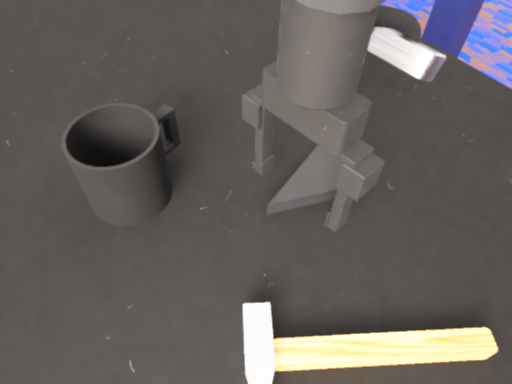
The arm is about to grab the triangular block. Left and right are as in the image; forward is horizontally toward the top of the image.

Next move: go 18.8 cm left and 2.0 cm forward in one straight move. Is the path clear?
No
